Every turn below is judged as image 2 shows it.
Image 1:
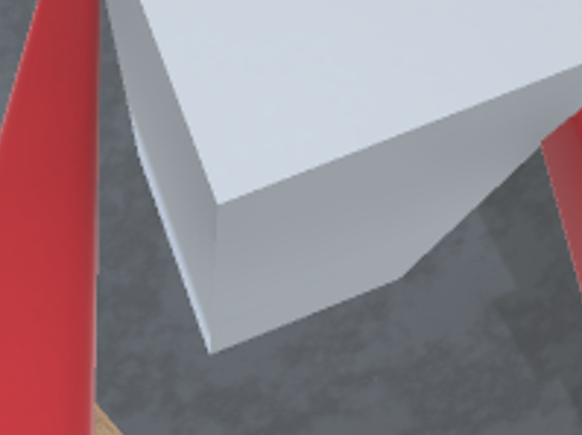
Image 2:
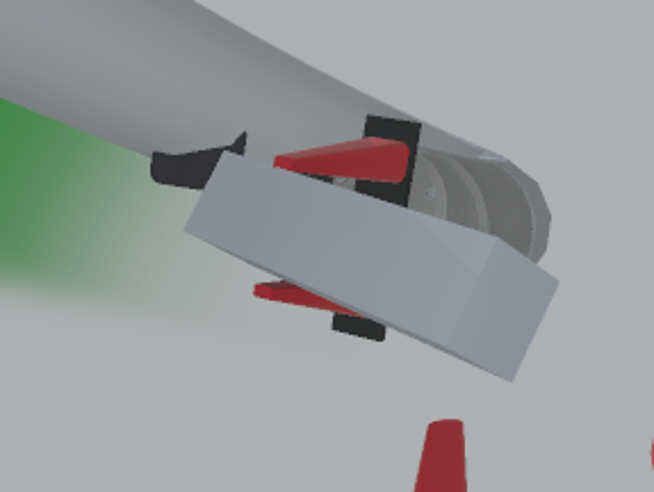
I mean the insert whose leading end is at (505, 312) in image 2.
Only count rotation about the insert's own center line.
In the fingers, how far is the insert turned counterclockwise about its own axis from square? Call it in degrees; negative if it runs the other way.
-19.7
